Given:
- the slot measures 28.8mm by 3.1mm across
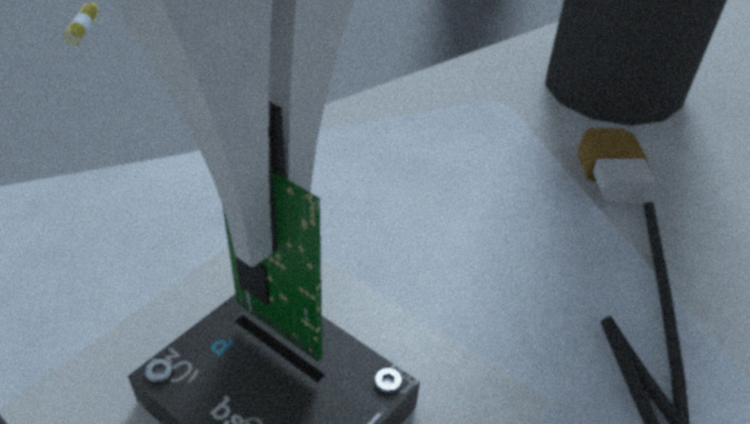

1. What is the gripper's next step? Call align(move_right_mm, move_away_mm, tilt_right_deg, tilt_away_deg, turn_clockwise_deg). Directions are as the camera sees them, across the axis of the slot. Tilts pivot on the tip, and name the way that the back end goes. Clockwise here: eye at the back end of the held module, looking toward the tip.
align(-0.3, -0.2, 0, 0, 0)
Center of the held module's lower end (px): (278, 330)
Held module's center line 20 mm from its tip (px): (273, 273)
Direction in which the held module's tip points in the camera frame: [-0.01, 0.70, 0.71]
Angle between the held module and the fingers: 0 degrees
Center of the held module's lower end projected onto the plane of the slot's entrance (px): (279, 346)
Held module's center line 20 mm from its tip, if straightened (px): (273, 273)
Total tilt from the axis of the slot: 0 degrees
